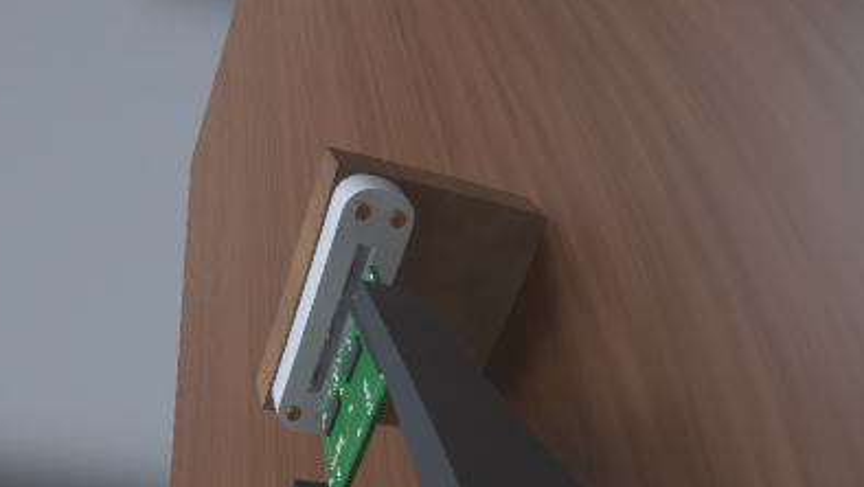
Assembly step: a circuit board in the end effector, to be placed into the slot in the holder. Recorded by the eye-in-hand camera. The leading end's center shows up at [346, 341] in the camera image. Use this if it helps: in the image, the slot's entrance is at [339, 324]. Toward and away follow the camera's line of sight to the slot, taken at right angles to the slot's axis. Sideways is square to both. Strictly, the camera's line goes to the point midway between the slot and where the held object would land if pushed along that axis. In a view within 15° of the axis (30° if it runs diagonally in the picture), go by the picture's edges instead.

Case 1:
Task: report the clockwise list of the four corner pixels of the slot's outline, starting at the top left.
[359, 246], [372, 249], [320, 394], [309, 393]

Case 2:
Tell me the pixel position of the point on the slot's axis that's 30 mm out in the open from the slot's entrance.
[370, 404]

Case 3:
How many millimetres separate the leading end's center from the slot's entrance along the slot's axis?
7 mm

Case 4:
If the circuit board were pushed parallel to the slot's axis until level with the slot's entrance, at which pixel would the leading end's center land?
[339, 324]

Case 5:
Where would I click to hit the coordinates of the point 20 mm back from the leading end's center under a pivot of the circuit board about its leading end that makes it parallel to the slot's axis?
[367, 395]

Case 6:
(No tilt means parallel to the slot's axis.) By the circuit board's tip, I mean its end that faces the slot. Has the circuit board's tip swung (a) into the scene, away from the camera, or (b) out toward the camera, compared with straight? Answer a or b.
a

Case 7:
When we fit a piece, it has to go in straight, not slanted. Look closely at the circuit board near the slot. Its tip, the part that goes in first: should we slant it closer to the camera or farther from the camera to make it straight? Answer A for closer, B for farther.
A

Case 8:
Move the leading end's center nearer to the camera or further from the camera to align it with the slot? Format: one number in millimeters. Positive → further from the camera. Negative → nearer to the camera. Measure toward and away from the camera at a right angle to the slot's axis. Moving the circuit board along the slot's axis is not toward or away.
0

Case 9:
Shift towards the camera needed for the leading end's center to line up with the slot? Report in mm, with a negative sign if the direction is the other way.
0
